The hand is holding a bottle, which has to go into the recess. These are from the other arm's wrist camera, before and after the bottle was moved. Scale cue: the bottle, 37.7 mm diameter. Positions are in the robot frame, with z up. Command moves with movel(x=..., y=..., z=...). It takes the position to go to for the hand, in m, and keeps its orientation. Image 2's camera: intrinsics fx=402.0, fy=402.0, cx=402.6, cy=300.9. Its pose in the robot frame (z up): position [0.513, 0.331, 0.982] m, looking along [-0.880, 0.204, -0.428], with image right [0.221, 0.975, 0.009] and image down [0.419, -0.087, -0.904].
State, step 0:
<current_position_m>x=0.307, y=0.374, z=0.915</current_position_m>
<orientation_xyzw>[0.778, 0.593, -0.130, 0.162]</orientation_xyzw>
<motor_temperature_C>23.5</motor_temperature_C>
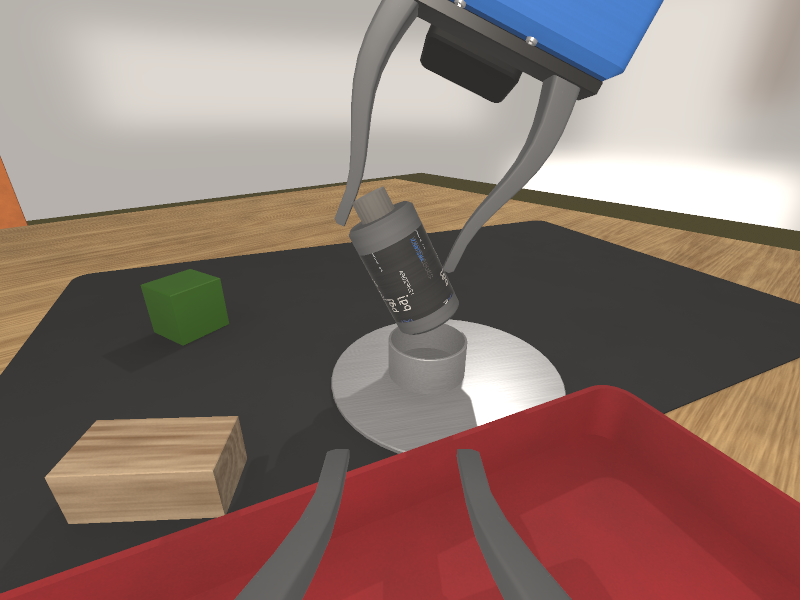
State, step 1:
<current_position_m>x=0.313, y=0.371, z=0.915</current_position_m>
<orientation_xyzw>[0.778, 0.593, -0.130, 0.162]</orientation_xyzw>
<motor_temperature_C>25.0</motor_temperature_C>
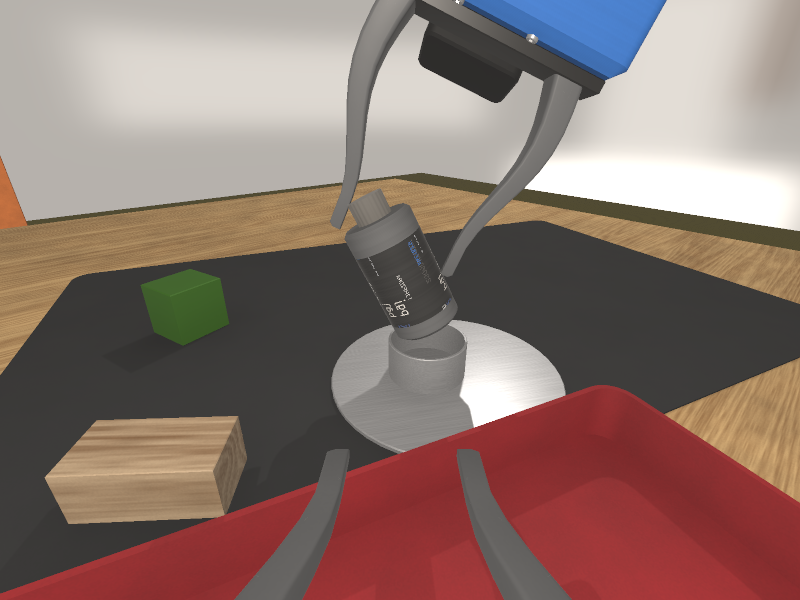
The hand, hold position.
movel(x=0.313, y=0.371, z=0.915)
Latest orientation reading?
[0.778, 0.593, -0.130, 0.162]
